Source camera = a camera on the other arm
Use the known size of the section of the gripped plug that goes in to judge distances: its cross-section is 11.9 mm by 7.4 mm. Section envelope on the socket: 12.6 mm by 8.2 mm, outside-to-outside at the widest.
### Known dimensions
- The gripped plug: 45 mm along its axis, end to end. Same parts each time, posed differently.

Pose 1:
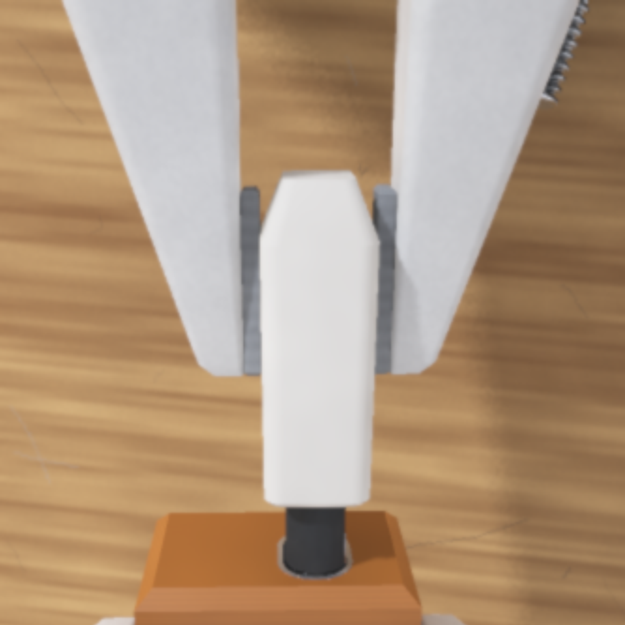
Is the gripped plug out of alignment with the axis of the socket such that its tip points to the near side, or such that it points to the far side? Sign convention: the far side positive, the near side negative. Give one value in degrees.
0
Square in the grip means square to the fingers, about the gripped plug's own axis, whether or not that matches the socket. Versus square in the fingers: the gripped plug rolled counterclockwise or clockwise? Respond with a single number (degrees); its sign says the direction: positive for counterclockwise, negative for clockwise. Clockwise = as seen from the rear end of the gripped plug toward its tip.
0
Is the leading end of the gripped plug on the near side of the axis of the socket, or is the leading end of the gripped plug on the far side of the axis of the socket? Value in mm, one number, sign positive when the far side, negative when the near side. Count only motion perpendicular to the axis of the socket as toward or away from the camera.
0.0
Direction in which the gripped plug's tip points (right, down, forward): [0.01, 0.89, 0.46]

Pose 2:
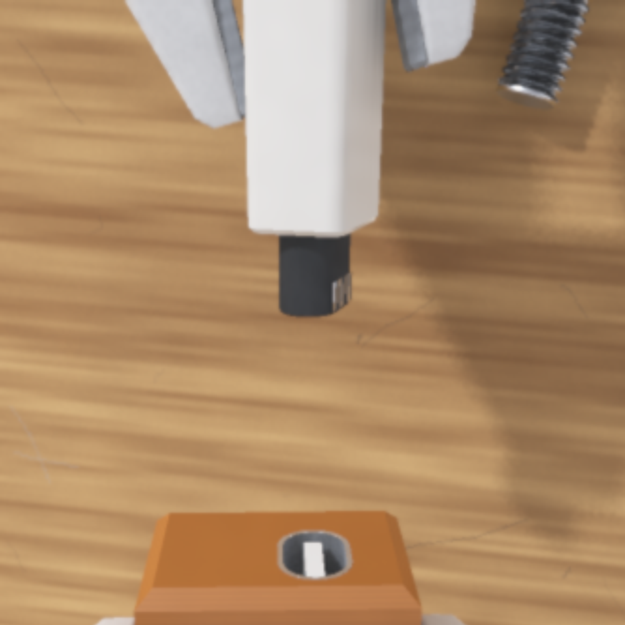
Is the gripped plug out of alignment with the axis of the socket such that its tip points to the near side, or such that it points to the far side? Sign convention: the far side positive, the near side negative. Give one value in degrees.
0
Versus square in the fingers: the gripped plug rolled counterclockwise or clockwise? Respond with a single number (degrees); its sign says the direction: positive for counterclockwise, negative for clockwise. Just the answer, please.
-22
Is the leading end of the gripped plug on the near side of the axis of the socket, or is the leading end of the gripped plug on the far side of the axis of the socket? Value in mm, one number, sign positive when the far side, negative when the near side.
14.2
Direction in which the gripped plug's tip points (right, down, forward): [0.01, 0.89, 0.46]

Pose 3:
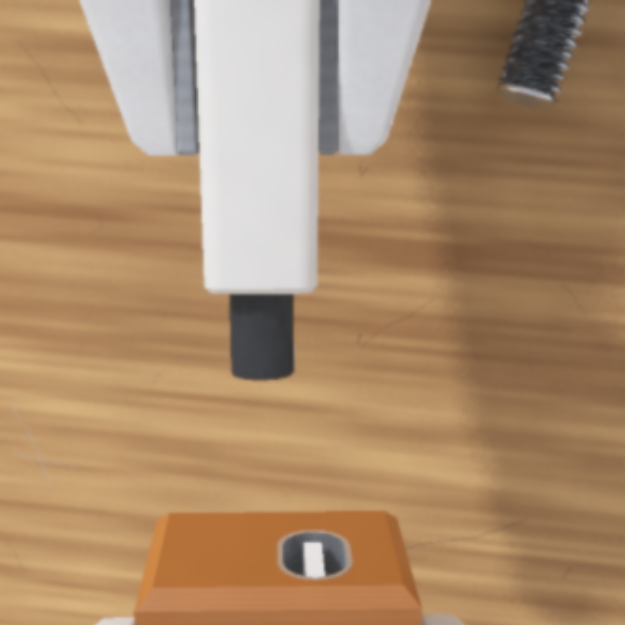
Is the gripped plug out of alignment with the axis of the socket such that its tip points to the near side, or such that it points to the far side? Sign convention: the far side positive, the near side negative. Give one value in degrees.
-5
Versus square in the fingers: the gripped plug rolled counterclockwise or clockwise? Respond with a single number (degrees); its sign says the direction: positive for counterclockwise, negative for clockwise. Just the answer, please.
8
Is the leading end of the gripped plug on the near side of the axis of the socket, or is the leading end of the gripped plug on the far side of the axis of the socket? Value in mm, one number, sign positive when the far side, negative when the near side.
3.5
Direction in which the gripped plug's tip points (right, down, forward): [0.01, 0.92, 0.39]

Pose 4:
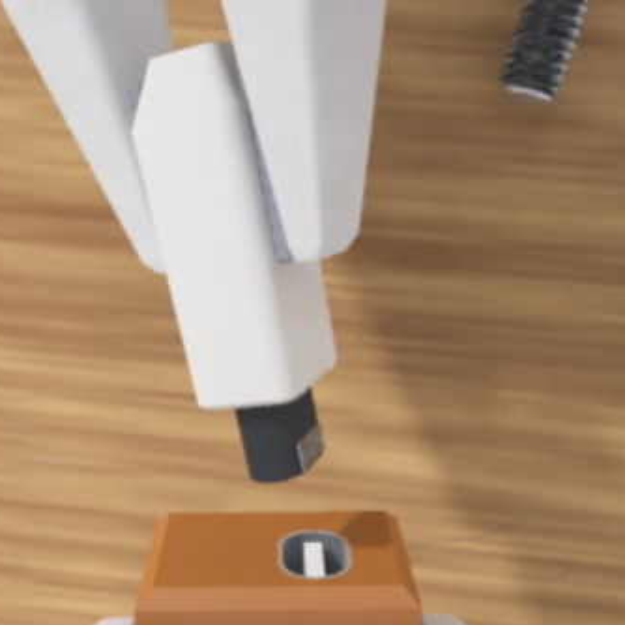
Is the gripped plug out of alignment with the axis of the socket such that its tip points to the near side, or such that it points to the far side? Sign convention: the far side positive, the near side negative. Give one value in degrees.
-3
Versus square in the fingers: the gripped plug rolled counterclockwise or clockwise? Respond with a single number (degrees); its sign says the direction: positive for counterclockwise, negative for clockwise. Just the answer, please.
22
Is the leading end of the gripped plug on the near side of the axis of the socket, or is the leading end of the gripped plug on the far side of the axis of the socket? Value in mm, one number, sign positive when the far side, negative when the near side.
-1.4
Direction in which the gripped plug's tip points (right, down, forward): [0.20, 0.89, 0.41]

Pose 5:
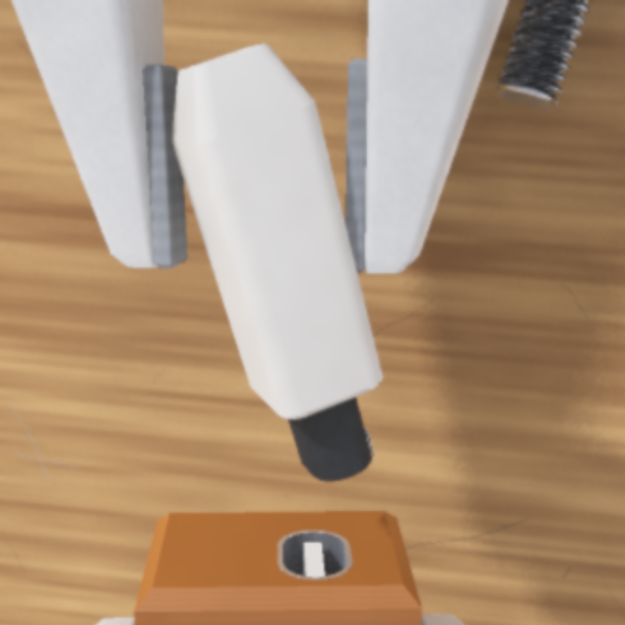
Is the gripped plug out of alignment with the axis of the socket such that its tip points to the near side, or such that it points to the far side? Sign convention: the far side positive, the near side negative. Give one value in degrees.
4
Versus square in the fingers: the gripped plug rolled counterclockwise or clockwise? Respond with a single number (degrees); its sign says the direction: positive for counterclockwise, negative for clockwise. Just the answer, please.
31
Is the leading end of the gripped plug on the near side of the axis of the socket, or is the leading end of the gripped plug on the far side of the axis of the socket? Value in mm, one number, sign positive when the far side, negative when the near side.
-0.5
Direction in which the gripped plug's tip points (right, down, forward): [0.28, 0.83, 0.48]

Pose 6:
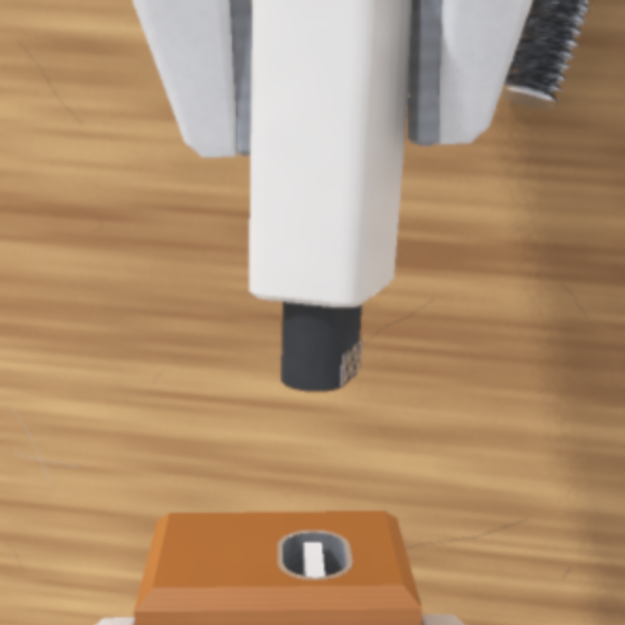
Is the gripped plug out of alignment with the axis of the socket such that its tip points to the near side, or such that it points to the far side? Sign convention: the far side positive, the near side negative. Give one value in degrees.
0
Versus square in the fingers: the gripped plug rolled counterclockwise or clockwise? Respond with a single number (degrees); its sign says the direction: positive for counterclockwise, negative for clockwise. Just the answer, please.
-25
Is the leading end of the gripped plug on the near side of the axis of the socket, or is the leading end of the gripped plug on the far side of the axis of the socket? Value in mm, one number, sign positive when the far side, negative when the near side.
-2.5
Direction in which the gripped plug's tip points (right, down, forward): [-0.02, 0.89, 0.46]

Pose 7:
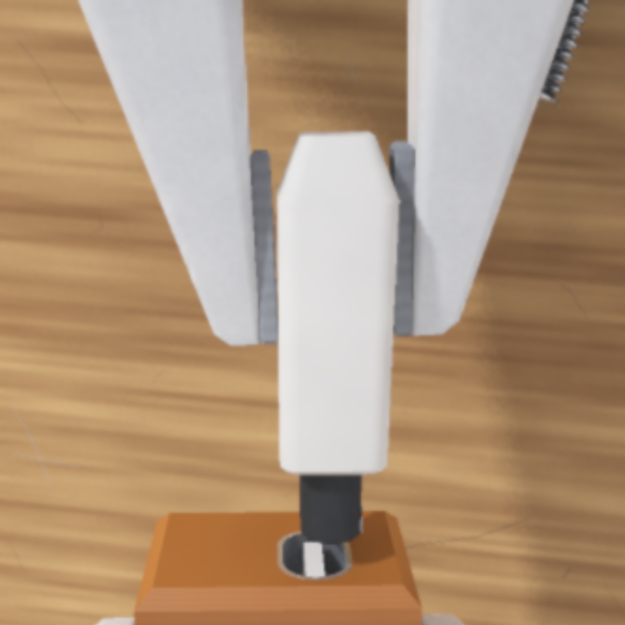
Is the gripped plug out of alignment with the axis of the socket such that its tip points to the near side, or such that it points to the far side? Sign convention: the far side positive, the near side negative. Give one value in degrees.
-1
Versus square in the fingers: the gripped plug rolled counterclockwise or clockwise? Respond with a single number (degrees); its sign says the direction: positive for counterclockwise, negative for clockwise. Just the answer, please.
0
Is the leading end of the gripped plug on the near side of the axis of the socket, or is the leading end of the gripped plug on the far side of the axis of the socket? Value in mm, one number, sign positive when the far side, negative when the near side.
0.3
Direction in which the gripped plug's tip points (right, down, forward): [0.01, 0.89, 0.45]

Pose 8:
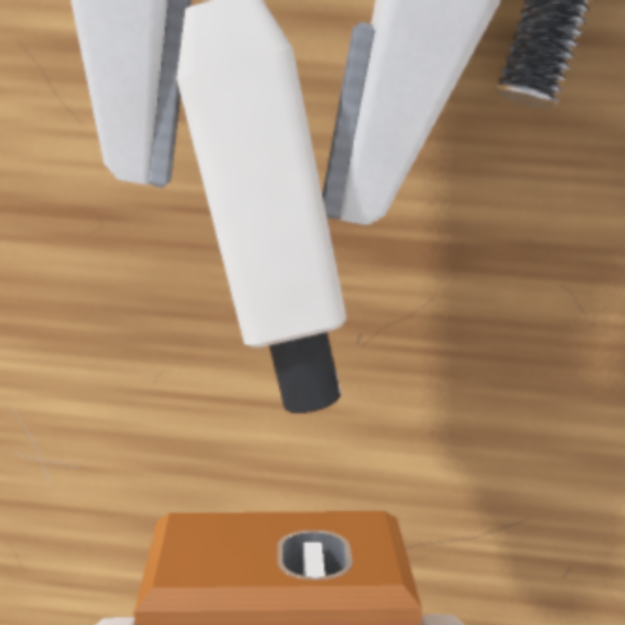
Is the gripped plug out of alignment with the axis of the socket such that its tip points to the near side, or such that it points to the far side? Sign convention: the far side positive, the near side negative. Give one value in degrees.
1
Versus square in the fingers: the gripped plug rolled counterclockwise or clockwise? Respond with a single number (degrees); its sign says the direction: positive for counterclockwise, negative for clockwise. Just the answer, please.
0
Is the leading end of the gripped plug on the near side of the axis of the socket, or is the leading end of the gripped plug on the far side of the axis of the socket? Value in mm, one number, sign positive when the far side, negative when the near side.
9.6
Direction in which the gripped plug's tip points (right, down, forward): [0.23, 0.86, 0.46]
